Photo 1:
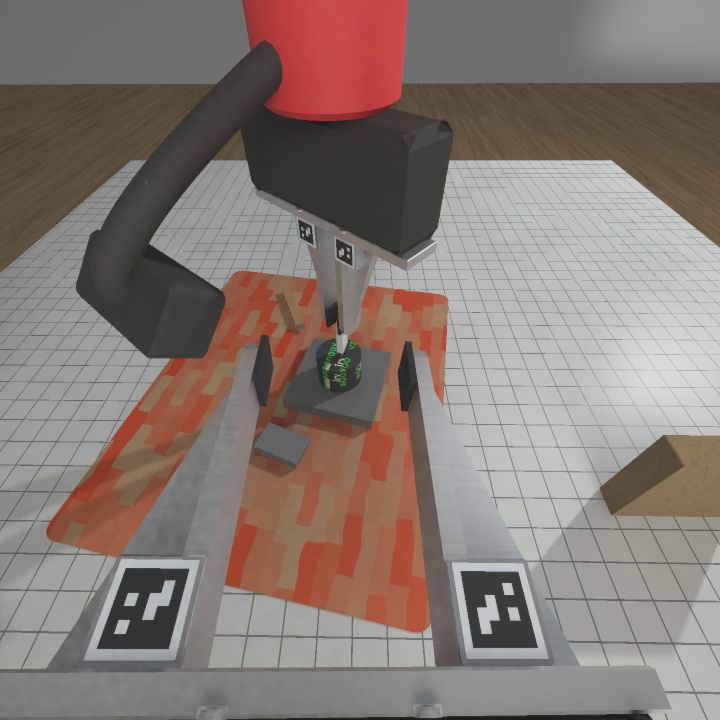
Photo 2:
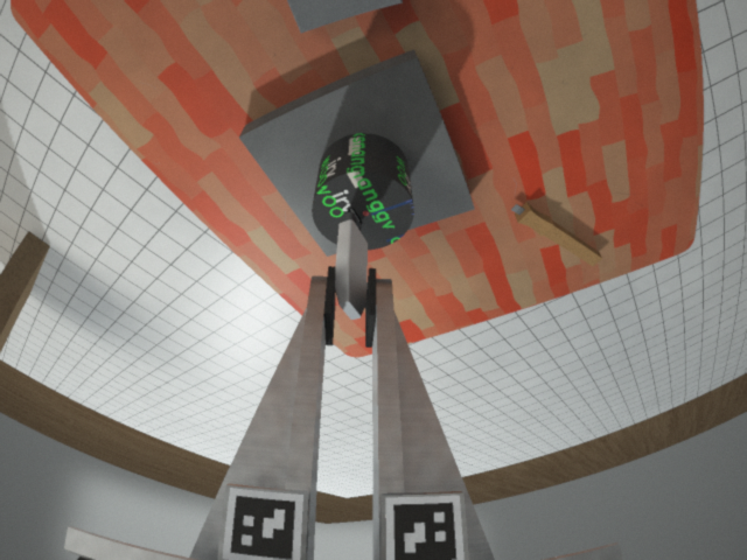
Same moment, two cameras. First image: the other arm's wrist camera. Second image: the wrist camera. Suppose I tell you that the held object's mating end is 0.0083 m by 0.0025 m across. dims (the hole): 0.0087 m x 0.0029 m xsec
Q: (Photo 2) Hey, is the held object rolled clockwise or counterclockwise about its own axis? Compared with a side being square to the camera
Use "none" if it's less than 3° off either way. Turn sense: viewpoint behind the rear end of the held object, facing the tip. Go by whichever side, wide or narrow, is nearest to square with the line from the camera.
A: Counterclockwise
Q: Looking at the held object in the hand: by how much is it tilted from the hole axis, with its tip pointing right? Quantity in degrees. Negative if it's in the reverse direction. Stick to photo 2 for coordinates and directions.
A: +0.2
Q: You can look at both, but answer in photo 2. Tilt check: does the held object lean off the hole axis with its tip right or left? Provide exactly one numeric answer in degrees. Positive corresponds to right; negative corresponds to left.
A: +0.2
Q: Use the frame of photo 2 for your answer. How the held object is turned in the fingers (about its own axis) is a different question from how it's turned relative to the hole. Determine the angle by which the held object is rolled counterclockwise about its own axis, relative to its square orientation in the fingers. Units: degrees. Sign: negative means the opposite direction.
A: +27.9
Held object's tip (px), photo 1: (342, 353)
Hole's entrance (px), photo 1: (342, 354)
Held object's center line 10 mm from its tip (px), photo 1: (342, 344)
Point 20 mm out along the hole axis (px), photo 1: (341, 336)
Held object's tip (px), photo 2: (354, 220)
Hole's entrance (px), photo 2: (354, 217)
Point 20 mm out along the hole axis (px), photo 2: (353, 257)
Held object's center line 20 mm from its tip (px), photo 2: (352, 261)
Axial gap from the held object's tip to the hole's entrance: 1.7 mm
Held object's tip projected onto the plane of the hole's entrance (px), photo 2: (354, 217)
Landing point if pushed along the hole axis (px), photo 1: (342, 354)
